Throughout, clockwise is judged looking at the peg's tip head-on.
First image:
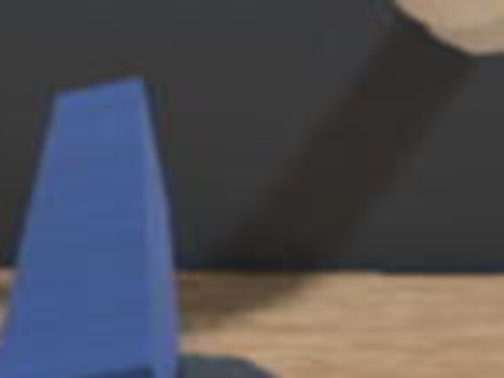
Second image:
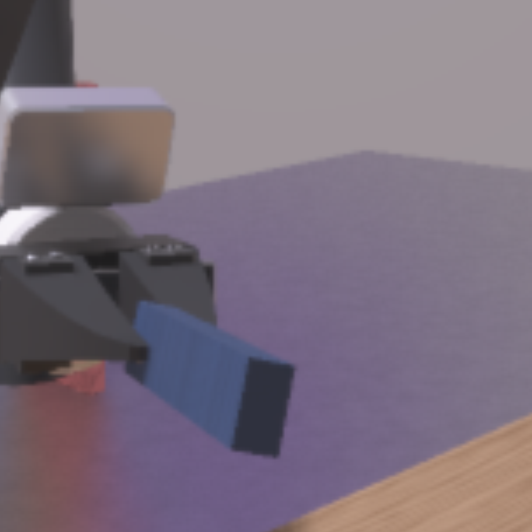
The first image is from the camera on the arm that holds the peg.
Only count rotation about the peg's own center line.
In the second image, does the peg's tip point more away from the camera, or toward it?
Toward
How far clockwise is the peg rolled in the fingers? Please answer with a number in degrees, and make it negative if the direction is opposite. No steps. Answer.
14
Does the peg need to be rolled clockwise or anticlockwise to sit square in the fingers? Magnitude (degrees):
14° anticlockwise
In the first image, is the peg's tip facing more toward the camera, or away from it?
Away
